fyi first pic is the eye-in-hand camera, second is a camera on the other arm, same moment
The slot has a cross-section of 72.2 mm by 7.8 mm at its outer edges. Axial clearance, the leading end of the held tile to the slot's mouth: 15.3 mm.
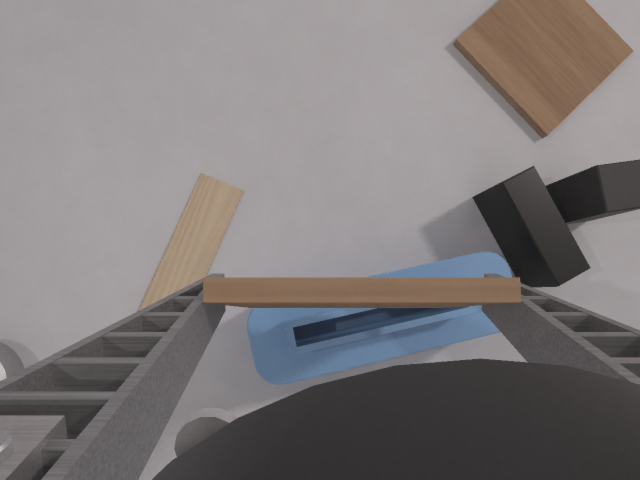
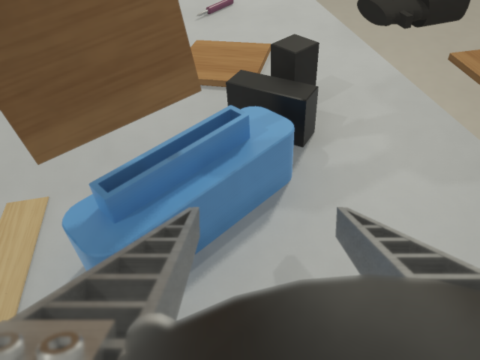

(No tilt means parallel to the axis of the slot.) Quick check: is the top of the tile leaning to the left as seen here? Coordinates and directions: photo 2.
Yes.

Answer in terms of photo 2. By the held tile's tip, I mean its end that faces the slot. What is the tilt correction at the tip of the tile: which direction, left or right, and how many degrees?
Left, 6°

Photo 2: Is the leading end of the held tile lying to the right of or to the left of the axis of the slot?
Left

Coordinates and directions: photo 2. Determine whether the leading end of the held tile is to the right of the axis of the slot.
No

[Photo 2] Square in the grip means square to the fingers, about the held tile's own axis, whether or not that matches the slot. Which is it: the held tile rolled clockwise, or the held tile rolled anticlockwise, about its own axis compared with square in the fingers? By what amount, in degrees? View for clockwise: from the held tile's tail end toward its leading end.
0 degrees

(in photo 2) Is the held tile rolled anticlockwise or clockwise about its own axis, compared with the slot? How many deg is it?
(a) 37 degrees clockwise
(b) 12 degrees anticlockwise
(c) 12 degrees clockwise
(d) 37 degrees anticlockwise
c

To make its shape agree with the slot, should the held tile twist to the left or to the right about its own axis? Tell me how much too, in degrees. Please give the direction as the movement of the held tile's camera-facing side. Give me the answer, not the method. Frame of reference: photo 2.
12 degrees right
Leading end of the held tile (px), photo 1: (345, 300)
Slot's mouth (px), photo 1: (383, 316)
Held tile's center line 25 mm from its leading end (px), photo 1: (349, 297)
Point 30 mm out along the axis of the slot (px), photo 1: (403, 320)
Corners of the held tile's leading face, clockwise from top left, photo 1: (249, 292), (440, 292), (440, 307), (249, 307)
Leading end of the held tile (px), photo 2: (123, 122)
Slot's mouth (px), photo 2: (176, 145)
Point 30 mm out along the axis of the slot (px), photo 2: (163, 82)
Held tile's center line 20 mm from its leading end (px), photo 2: (103, 78)
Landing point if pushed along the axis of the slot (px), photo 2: (132, 152)
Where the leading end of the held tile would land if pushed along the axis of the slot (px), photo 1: (339, 299)
